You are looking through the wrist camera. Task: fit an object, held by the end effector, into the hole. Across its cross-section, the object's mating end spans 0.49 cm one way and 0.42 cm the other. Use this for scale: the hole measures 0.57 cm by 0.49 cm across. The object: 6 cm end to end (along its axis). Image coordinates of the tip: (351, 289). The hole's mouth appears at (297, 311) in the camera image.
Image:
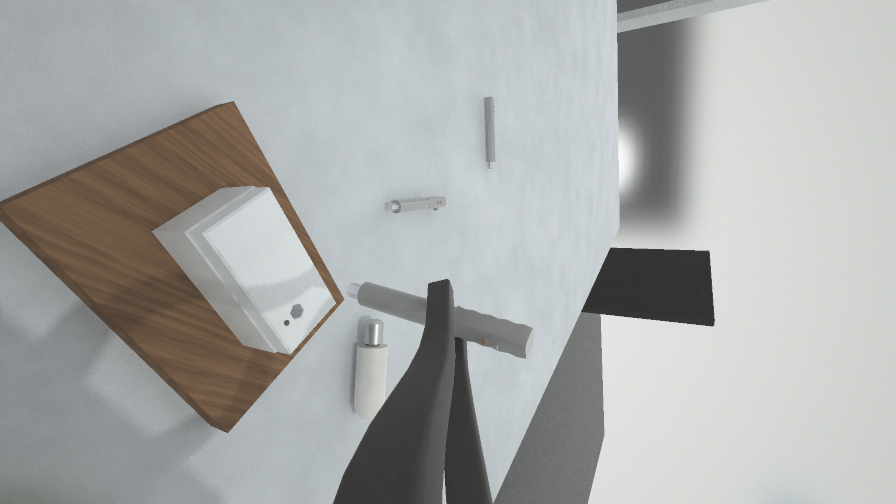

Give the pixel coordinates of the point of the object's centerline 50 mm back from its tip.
(493, 332)
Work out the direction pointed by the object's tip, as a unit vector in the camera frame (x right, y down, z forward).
[-0.88, -0.20, 0.44]
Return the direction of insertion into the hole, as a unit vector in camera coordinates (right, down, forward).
[-0.86, -0.04, 0.50]
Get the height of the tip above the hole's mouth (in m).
0.0226 m
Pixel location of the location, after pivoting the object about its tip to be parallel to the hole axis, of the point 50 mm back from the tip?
(491, 305)
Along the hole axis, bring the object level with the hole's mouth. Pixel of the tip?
(303, 284)
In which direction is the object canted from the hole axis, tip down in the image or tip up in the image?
Up
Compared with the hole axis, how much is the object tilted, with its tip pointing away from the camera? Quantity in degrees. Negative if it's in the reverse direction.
-6
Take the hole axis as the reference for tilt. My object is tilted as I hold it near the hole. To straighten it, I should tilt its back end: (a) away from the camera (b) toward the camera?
b
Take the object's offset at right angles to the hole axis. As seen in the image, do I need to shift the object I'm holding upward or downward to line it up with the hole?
downward
